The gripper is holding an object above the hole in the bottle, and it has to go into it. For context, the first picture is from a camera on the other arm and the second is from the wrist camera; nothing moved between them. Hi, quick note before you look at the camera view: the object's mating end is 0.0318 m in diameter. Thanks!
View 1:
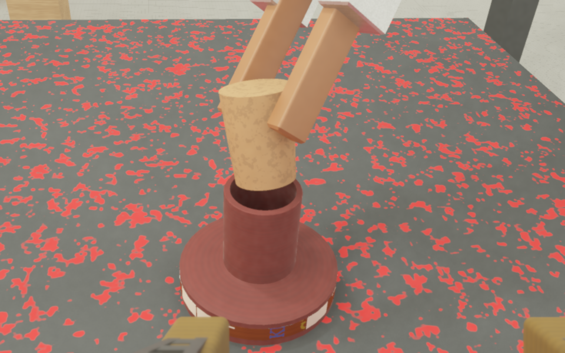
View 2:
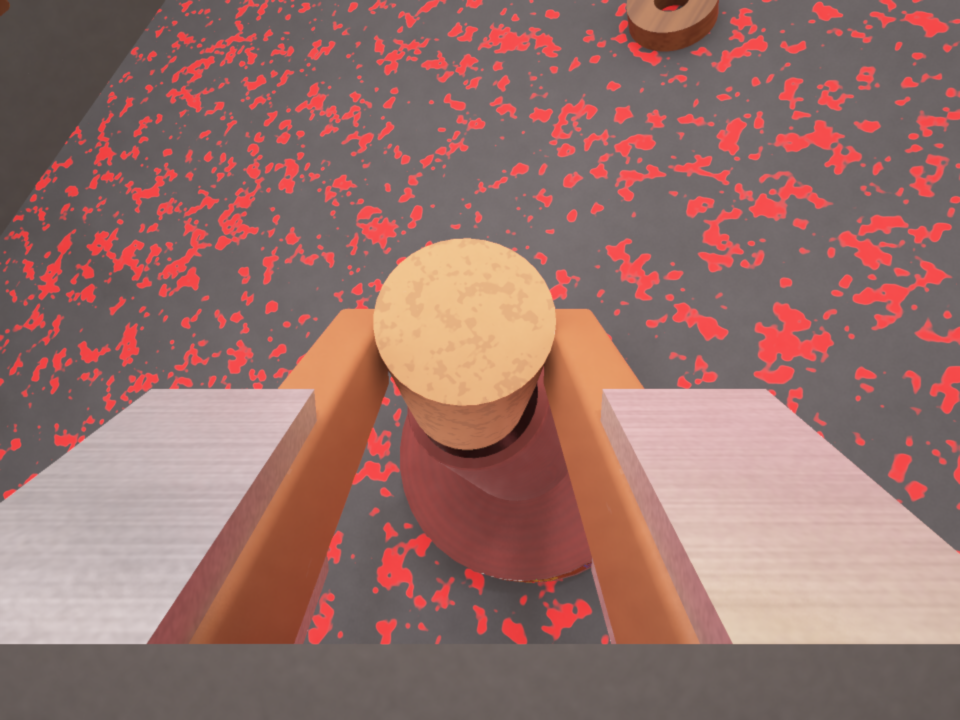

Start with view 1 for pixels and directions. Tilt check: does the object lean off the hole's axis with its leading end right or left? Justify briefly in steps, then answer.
Leading end at (265, 178)
30 mm back along its center line: (259, 118)
If it were straight, that would be at (269, 124)
The difference has a component of 10.4 px left
At about 2.2 px/mm, that's 10.4 / 2.2 = 4.7 mm
Its back end leans asin(4.7 / 30) = 9° that way, so its leading end points right
Answer: Right

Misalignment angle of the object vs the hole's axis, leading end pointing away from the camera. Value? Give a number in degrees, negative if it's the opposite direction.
-14

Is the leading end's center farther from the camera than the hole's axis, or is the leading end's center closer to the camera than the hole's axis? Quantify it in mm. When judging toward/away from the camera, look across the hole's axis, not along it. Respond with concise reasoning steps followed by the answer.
View 1: leading end at (265, 178), hole at (263, 189)
View 2: leading end at (467, 391), hole at (476, 395)
Let g be the gap along the axis, d the offset away from view 1's camera, and s the offset to the right in view 1
s ≈ 0.9 mm
In view 1 it looks 5.3 mm out along the axis: 0.8 g + 0.6 d = 5.3
In view 2 it looks 2.2 mm out along the axis: 0.42 g - 0.89 d - 0.19 s = 2.2
Solving: g = 6.4 mm, d = 0.3 mm
Answer: 0.3 mm farther

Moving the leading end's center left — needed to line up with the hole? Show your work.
Leading end at (265, 178), hole at (263, 189)
Gap along the axis ≈ 6.4 mm
Pushed straight in, it lands at (265, 189)
Its miss has a component of 1.8 px right
Scale that way ≈ 2.07 px/mm
Offset = 1.8 / 2.07 = 0.9 mm
Answer: Yes

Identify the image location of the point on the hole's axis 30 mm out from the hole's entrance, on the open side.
(266, 136)

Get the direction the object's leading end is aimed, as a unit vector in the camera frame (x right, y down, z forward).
[0.09, 0.93, 0.37]

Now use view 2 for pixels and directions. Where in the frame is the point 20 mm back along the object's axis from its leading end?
(466, 363)

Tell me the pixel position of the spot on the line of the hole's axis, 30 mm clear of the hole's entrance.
(435, 353)

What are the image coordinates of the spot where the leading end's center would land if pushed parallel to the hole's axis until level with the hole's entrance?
(475, 399)

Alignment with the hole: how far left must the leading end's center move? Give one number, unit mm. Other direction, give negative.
-0.2

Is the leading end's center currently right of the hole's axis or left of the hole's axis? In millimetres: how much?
0.2 mm left
